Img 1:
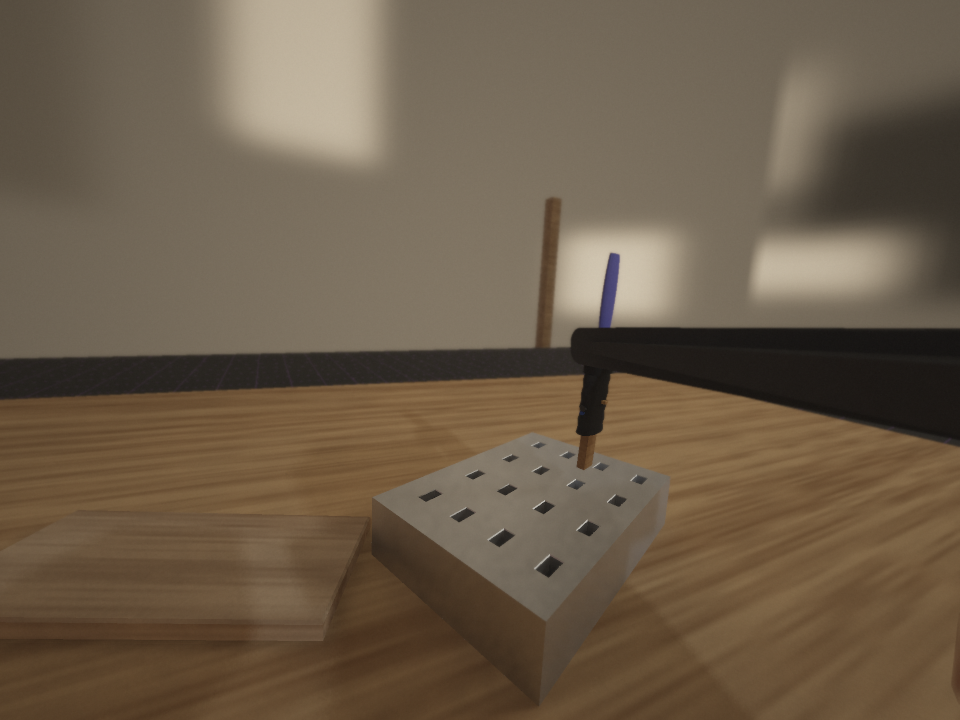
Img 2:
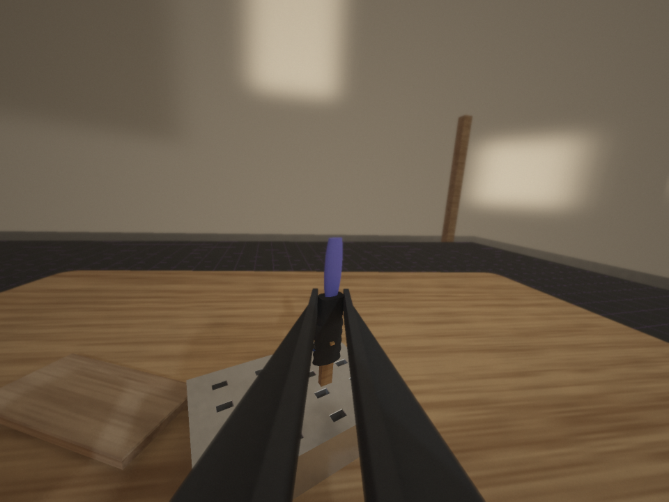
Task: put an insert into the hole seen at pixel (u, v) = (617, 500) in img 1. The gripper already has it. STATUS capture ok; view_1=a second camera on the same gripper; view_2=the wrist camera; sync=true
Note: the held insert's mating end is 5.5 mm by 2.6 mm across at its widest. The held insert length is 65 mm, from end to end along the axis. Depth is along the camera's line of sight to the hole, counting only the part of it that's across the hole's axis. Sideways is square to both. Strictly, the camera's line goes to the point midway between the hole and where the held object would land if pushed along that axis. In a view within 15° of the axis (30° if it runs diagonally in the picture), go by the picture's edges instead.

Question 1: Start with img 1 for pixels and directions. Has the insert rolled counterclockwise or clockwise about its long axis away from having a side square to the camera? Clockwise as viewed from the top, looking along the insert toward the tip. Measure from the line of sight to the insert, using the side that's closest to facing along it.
Clockwise
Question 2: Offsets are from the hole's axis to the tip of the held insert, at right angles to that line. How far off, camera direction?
4 mm too far from the camera.
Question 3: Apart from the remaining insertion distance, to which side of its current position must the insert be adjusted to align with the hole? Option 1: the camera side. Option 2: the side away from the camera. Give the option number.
1
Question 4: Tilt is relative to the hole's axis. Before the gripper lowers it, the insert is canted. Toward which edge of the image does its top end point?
Right
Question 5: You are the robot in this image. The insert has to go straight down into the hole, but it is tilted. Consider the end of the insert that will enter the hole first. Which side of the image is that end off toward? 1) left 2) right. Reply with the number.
1
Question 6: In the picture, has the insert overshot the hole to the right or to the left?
It has overshot to the left.
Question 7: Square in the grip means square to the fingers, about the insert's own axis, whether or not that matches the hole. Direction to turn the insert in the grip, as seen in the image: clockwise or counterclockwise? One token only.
clockwise
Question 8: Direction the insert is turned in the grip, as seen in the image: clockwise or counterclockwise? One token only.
counterclockwise
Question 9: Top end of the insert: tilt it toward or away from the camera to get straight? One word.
away
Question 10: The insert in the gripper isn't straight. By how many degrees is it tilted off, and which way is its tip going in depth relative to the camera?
2°, tip away from the camera
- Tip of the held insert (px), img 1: (584, 466)
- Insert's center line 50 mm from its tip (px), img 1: (607, 308)
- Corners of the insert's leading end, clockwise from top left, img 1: (576, 467), (584, 462), (592, 465), (583, 470)
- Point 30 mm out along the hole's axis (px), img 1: (627, 402)
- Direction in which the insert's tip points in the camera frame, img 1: [-0.08, 0.98, 0.18]
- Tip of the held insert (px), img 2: (325, 382)
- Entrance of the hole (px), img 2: (338, 415)
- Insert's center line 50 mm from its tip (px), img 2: (332, 276)
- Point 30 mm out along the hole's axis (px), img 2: (342, 349)
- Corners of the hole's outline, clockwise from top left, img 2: (329, 415), (342, 409), (346, 415), (333, 421)
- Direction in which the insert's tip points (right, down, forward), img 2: [-0.07, 0.96, 0.26]
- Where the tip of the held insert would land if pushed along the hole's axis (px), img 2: (324, 396)
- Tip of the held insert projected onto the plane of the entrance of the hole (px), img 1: (582, 486)
